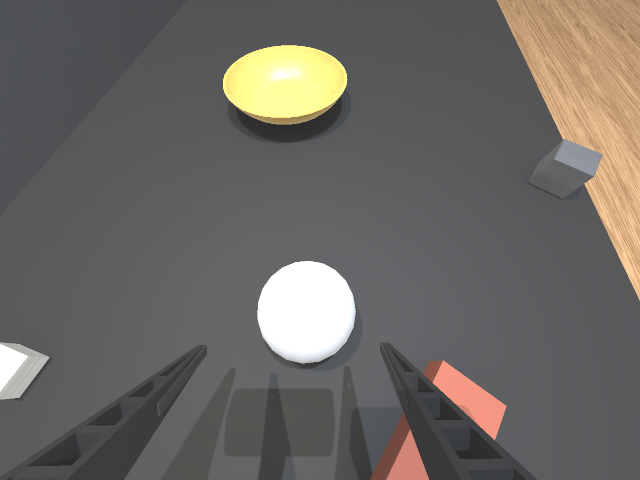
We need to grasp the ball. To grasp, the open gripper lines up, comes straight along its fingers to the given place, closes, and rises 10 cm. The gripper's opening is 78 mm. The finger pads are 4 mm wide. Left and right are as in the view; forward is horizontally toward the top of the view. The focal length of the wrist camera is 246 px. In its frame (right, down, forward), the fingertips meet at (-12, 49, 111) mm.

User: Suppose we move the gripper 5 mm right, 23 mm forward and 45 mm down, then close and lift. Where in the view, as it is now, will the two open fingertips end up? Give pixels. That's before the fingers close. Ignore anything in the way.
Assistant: (249, 316) and (368, 314)

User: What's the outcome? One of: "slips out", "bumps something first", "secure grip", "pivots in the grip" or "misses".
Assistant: secure grip
